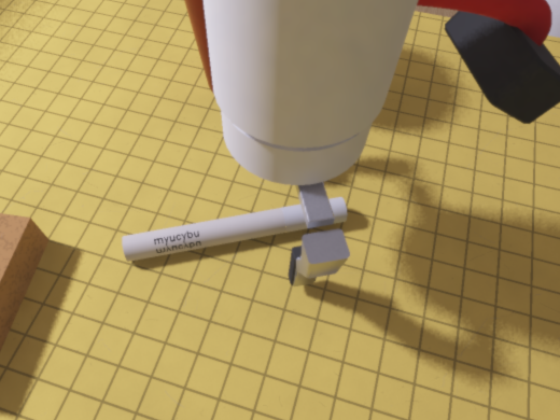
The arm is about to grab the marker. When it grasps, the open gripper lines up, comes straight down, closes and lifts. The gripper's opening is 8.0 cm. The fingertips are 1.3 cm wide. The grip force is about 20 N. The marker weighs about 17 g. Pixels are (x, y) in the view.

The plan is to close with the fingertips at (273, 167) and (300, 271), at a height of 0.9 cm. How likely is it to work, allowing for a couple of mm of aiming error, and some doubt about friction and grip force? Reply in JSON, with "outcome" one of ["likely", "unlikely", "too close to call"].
{"outcome": "too close to call"}
